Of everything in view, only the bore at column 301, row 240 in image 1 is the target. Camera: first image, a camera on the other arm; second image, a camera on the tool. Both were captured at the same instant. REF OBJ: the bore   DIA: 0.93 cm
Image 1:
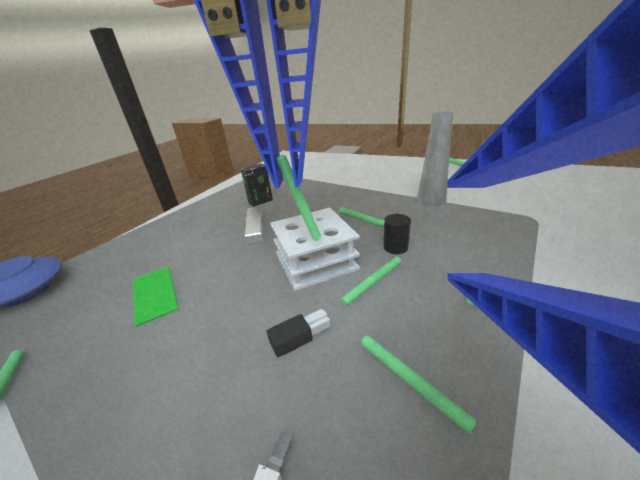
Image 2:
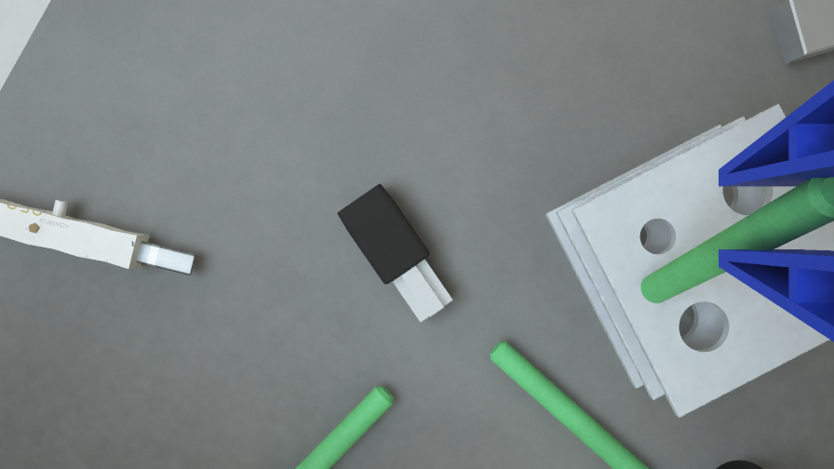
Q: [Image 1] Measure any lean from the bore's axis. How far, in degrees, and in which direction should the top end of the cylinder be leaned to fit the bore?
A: 16° to the right

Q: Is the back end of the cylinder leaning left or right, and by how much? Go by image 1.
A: Left, 16°

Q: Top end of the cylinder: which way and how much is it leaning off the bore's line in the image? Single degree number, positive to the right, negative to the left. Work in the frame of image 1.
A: -16°

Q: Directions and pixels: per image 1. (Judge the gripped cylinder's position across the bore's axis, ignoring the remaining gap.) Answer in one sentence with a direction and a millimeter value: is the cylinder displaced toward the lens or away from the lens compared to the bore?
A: It is displaced 5 mm toward the lens.

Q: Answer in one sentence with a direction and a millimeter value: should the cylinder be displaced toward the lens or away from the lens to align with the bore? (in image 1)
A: It should be displaced 5 mm away from the lens.

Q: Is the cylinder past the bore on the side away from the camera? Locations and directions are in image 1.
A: No

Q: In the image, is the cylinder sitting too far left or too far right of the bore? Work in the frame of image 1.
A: Right

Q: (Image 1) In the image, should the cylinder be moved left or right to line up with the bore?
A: Left

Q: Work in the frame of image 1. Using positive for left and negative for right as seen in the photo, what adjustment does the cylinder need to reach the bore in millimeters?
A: +13 mm

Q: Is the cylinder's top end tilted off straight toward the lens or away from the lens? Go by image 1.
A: Away from the lens, 6 degrees.

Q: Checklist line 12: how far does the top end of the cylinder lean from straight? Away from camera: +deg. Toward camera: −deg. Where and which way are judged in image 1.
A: 6°
